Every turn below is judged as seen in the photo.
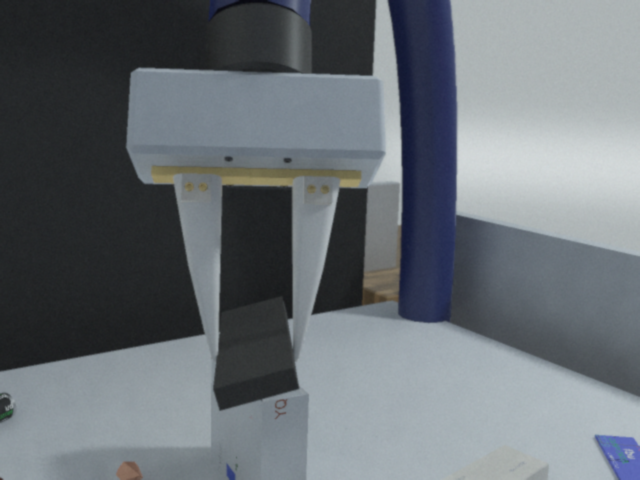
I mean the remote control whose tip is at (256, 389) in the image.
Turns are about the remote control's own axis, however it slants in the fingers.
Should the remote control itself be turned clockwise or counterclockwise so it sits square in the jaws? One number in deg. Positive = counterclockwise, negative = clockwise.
-16

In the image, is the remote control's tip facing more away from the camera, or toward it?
Toward
